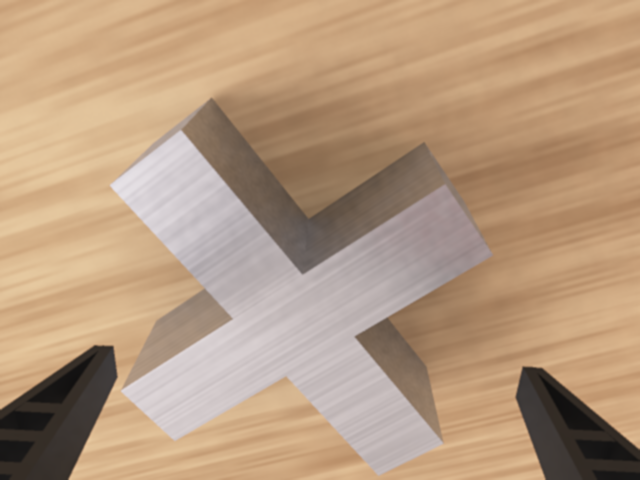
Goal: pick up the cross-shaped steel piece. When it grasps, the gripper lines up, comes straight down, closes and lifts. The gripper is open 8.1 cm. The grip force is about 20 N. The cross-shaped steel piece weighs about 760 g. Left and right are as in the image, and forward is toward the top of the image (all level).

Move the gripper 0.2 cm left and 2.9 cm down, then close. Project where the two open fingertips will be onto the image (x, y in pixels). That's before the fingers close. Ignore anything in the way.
[146, 291] and [475, 307]

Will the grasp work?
Yes
